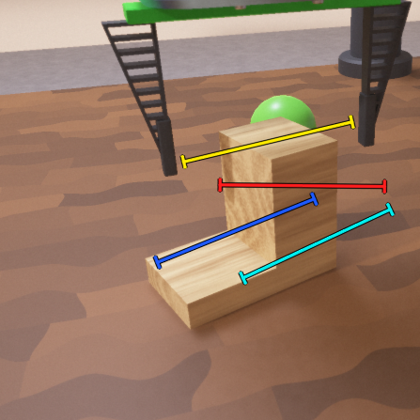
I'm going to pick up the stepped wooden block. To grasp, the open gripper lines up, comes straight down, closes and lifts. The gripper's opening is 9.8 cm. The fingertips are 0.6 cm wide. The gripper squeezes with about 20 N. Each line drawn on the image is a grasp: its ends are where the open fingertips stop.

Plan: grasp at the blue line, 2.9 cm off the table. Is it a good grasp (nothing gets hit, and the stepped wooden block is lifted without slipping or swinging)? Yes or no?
Yes
